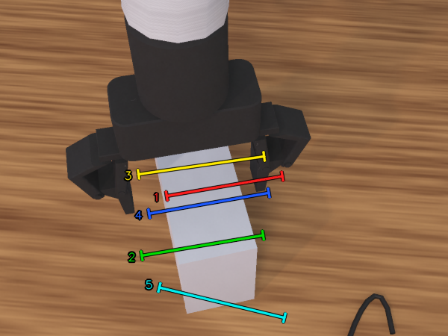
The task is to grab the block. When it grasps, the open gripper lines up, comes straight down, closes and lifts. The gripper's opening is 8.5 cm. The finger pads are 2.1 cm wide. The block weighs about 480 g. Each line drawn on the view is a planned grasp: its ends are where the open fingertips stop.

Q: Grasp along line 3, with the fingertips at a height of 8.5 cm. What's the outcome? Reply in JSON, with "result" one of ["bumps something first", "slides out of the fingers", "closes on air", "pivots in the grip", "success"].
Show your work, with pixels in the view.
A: Open fingertips: (138, 174) and (264, 156)
Way in: clear.
Between the pads: nothing. They close 0.6 cm short of it.
Answer: {"result": "closes on air"}
